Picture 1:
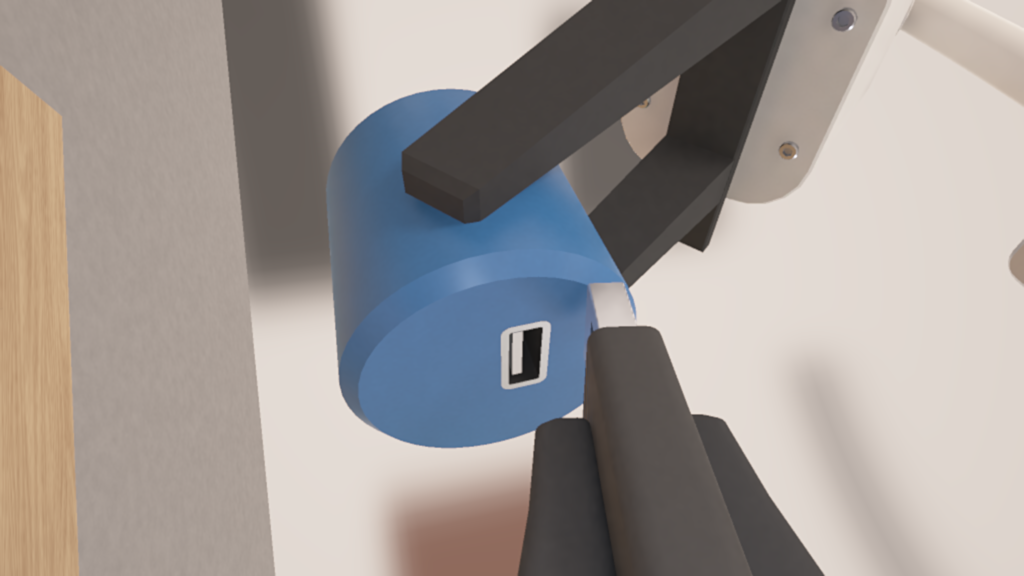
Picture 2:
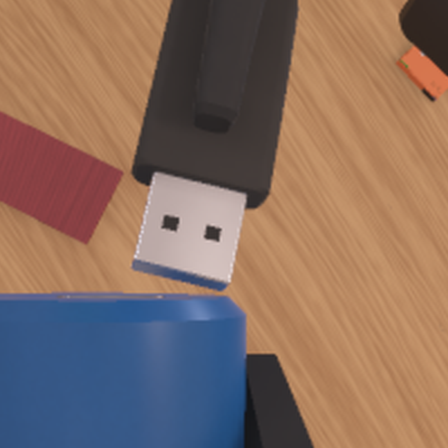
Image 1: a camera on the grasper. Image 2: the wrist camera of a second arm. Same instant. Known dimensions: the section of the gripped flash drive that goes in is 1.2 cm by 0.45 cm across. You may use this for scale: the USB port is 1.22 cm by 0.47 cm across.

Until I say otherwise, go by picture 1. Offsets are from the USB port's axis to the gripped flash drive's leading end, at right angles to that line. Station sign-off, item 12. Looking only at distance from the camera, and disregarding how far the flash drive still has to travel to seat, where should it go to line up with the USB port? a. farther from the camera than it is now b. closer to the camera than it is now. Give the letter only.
a

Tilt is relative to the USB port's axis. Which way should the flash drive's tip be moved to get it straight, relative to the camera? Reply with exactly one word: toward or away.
toward

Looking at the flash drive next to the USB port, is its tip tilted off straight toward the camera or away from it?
Its tip is tilted off away from the camera.

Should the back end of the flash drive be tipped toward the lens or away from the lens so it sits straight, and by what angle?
Away from the lens, 17°

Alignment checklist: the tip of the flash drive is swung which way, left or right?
right

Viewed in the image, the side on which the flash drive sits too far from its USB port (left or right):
Right
